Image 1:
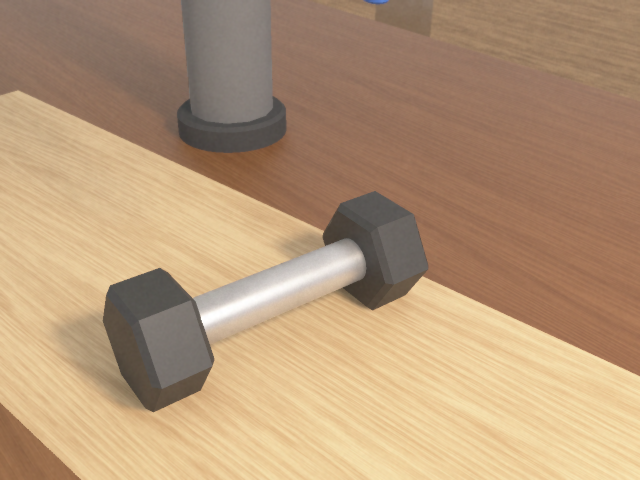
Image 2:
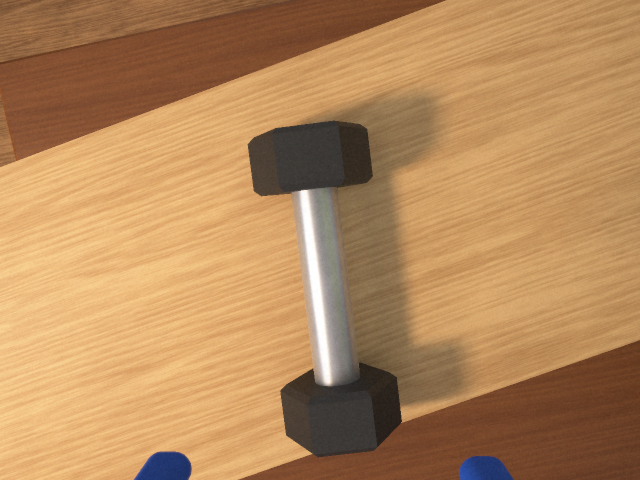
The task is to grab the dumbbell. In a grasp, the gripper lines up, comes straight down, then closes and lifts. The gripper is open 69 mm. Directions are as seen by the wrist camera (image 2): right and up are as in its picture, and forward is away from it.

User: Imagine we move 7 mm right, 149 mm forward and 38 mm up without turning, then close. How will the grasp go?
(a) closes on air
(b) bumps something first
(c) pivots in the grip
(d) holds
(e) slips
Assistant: d

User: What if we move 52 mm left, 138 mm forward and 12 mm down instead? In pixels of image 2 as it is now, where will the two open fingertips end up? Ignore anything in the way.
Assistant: (150, 381) and (287, 383)

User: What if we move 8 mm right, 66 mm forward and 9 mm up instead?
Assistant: (254, 371) and (437, 374)
